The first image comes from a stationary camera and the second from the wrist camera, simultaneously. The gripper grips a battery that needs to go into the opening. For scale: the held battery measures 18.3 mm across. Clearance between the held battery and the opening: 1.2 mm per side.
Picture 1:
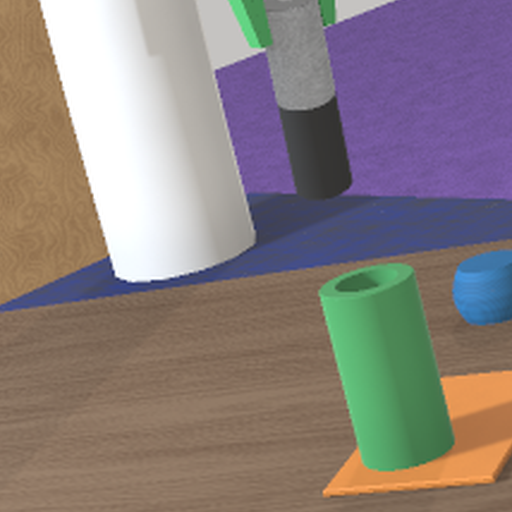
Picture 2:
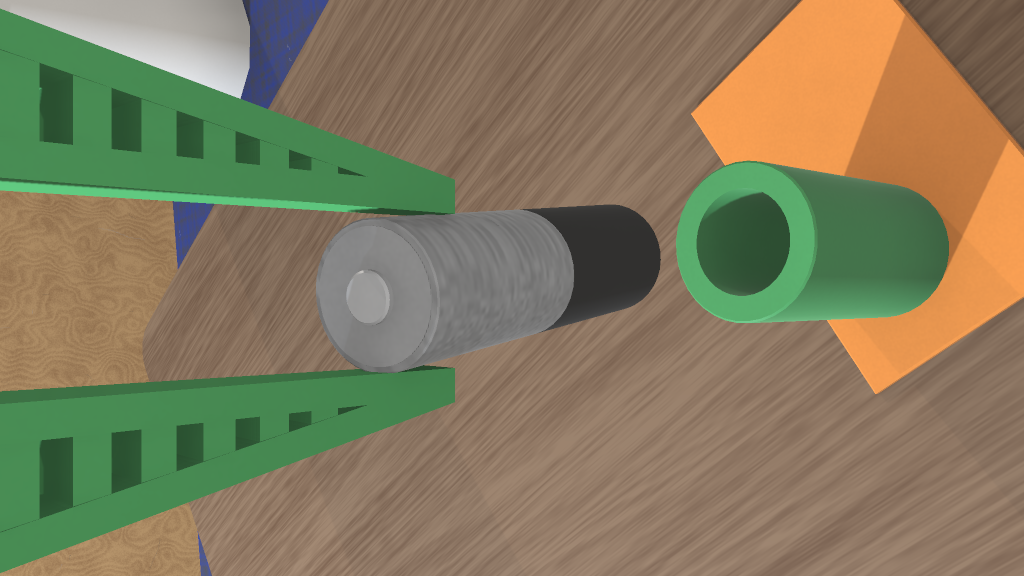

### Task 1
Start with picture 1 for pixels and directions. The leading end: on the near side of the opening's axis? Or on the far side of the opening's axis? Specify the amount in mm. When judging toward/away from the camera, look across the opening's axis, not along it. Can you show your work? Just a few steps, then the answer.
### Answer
Picture 1: leading end at [324, 185], opening at [366, 280]
Picture 2: leading end at [611, 257], opening at [741, 242]
Let g be the gap along the axis, d the offset away from picture 1's camera, and s the offset to the right in picture 1
s ≈ -5.7 mm
In picture 1 it looks 32.1 mm out along the axis: 0.96 g + 0.28 d = 32.1
In picture 2 it looks 21.5 mm out along the axis: 0.54 g + 0.76 d - 0.36 s = 21.5
Solving: g = 32.8 mm, d = 2.3 mm
Answer: Far side, 2.3 mm
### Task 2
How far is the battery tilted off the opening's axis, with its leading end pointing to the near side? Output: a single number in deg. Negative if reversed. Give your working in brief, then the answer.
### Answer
If it were straight, the battery would be seen about 77° from end-on
It's seen about 61° from end-on
Its back end leans 77 - 61 = 16° to the near side, so its leading end points to the far side
Answer: -16
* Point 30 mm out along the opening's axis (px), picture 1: [344, 191]
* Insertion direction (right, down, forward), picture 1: [0.22, 0.94, 0.27]
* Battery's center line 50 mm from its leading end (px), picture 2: [447, 284]
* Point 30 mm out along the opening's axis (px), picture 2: [644, 235]
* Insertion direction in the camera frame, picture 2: [0.72, 0.00, 0.69]
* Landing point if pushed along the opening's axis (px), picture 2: [719, 261]
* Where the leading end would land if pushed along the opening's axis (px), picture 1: [348, 282]
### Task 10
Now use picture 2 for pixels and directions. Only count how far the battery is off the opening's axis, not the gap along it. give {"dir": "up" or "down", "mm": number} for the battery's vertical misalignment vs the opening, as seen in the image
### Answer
{"dir": "down", "mm": 4.0}
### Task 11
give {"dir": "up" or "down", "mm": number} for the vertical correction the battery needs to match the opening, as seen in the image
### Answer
{"dir": "up", "mm": 4.0}
